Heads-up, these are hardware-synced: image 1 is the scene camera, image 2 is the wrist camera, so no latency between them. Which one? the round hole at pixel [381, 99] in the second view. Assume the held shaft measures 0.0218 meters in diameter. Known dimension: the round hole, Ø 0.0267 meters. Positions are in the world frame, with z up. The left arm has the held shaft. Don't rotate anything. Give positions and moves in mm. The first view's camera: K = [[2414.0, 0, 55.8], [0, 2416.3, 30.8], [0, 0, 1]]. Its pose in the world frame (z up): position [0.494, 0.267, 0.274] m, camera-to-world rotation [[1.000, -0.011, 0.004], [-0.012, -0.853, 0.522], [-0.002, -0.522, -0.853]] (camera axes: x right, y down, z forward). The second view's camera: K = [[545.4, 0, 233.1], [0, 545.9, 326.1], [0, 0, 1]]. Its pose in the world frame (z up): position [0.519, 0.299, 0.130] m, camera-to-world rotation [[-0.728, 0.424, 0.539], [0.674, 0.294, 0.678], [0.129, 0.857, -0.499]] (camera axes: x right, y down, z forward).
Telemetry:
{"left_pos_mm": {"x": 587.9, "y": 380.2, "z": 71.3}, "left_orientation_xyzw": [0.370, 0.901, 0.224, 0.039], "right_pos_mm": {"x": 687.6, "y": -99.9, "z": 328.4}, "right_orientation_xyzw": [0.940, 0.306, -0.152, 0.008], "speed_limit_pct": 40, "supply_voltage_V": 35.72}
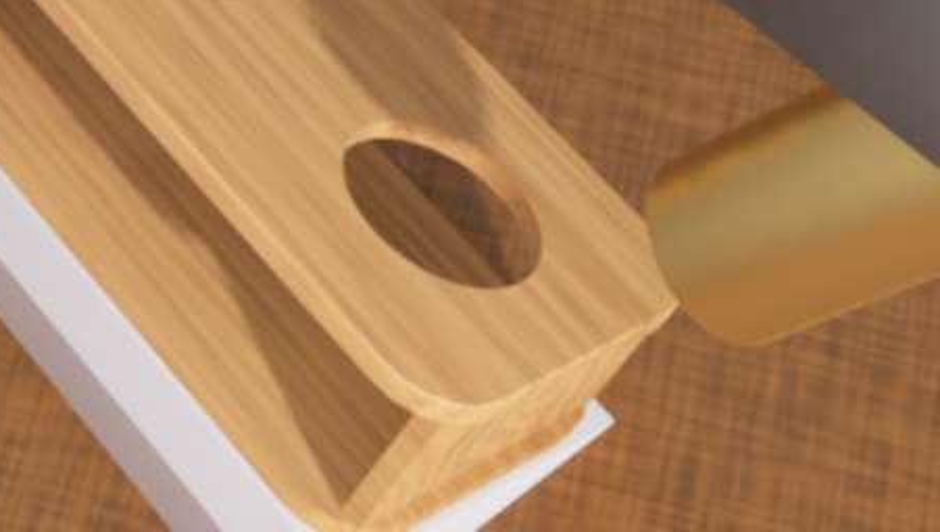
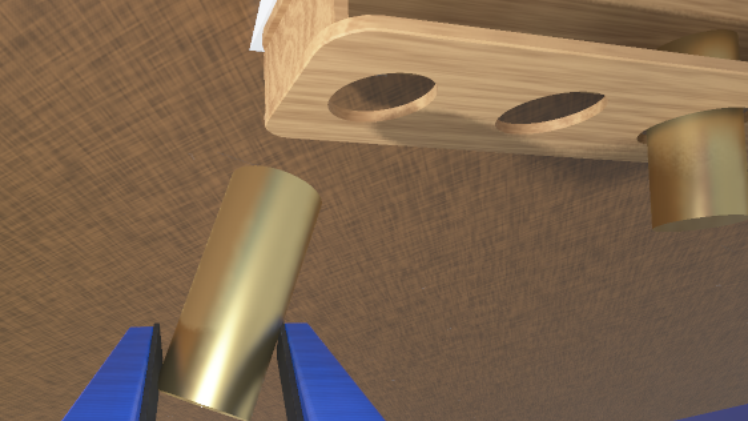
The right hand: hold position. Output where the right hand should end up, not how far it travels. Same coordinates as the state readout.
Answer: {"x": 687.6, "y": -99.9, "z": 328.4}
